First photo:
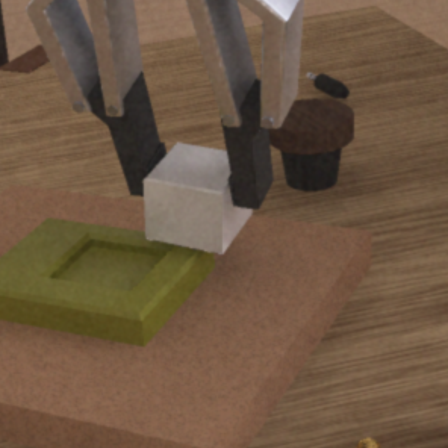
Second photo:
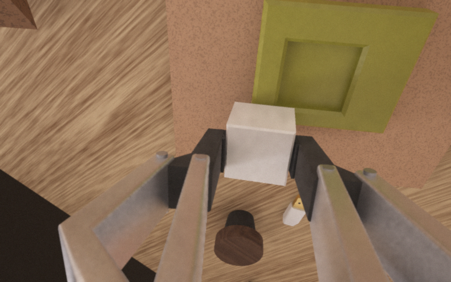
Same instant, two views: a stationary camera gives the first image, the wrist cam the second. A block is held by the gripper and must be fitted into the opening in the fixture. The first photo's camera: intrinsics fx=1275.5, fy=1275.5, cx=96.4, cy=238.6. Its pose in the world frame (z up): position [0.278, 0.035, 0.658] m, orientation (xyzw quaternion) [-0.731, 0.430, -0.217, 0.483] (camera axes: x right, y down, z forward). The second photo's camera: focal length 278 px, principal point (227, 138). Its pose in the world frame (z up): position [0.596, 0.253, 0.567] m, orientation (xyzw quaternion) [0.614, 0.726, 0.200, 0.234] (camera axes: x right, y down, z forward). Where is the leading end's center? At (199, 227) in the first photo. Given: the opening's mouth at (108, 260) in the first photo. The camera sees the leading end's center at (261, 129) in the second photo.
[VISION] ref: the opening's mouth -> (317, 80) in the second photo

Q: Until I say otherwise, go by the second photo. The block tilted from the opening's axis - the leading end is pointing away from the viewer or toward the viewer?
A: away
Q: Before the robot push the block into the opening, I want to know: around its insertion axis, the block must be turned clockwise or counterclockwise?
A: Clockwise
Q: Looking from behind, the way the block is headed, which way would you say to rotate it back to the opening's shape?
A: Clockwise.
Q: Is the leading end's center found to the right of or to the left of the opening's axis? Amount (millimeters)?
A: 34 mm left
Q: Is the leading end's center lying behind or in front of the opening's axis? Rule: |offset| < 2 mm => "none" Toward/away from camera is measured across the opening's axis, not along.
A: behind
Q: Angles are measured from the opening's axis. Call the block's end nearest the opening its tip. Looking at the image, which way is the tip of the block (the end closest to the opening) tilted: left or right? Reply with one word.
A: right
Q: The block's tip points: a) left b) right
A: b
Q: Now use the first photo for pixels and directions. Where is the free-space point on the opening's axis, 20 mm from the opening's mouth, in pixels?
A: (103, 215)
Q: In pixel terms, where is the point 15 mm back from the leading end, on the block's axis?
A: (199, 196)
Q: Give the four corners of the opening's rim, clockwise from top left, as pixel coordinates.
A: (45, 274), (90, 234), (169, 246), (128, 288)
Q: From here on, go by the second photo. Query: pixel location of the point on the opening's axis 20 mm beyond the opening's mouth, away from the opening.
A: (324, 97)
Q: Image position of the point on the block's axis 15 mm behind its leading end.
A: (259, 143)
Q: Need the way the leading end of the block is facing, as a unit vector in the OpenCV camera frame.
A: [0.17, -0.51, 0.84]
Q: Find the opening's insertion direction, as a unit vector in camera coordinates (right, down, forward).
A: [0.09, -0.58, 0.81]
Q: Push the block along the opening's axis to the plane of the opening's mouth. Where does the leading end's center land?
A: (261, 127)
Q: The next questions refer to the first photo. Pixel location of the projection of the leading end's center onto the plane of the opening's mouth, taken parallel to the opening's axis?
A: (199, 233)
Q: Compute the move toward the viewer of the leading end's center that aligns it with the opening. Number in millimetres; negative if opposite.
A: +17
